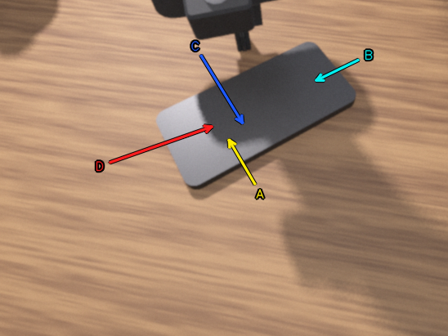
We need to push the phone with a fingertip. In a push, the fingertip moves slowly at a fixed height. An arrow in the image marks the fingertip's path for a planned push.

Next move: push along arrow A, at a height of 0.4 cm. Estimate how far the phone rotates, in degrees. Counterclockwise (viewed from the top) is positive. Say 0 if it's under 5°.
-20
